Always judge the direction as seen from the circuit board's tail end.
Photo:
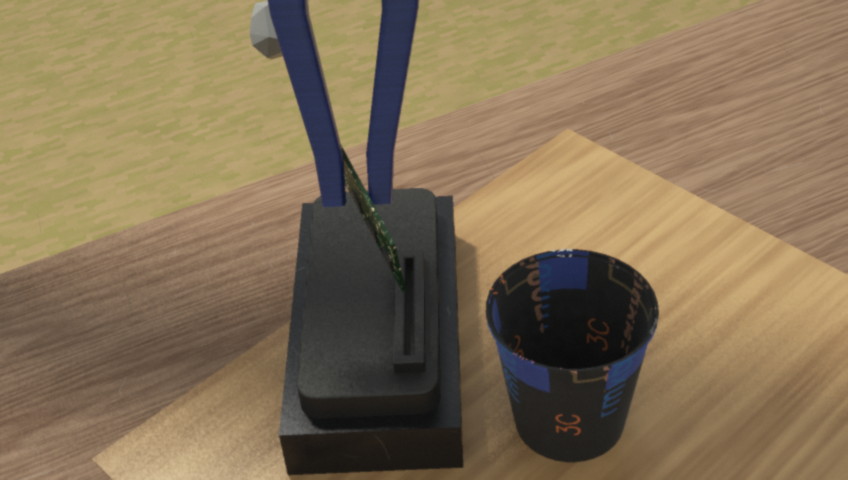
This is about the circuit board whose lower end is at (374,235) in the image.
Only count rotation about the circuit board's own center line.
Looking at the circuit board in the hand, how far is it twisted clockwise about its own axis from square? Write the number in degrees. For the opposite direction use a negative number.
-24
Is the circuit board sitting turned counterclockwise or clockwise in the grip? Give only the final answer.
counterclockwise
